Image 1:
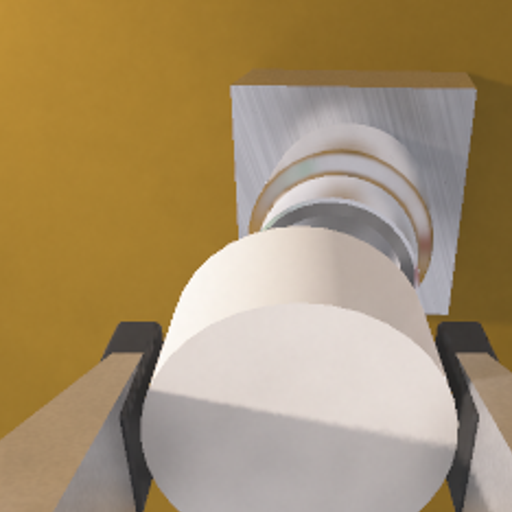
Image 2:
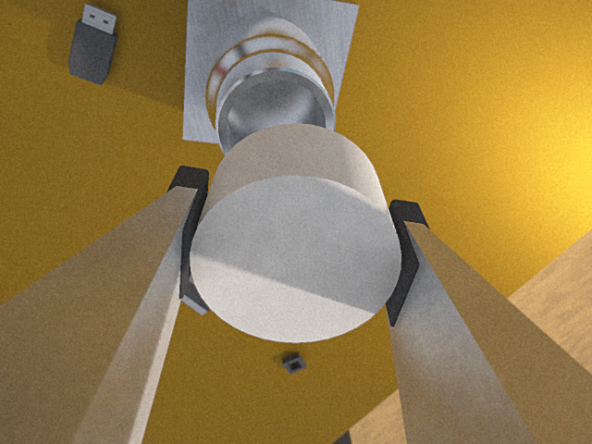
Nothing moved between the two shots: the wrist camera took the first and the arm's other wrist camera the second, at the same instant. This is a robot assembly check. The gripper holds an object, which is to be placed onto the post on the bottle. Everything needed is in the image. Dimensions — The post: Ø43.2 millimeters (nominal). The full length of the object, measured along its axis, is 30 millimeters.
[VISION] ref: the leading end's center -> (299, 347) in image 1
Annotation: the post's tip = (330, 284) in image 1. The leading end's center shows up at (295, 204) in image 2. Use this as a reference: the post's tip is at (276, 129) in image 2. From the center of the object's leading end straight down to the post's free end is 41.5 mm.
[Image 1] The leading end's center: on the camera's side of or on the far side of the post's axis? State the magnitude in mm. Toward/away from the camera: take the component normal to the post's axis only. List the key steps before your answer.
Image 1: leading end at (299, 347), post at (330, 284)
Image 2: leading end at (295, 204), post at (276, 129)
Let g be the gap along the axis, d the offset away from image 1's camera, and s the offset to the right in image 1
s ≈ -3.6 mm
In image 1 it looks 13.0 mm out along the axis: 0.41 g + 0.91 d + 0.02 s = 13.0
In image 2 it looks 21.7 mm out along the axis: 0.4 g - 0.78 d - 0.47 s = 21.7
Solving: g = 41.5 mm, d = -4.3 mm
Answer: camera's side, 4.3 mm

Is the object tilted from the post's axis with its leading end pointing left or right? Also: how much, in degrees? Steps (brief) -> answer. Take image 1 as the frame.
Leading end at (299, 347)
20 mm back along its center line: (299, 407)
If it were straight, that would be at (284, 405)
The difference has a component of 15.0 px right
At about 5.97 px/mm, that's 15.0 / 5.97 = 2.5 mm
Its back end leans asin(2.5 / 20) = 7° that way, so its leading end points left
Answer: left, 7 degrees

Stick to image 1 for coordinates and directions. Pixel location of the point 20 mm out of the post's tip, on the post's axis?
(323, 320)

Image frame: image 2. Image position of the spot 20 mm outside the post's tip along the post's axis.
(282, 154)

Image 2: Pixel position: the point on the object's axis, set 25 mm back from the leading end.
(295, 256)

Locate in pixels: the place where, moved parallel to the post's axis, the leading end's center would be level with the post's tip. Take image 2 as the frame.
(282, 142)

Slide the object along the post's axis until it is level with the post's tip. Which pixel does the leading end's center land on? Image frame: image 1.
(320, 265)
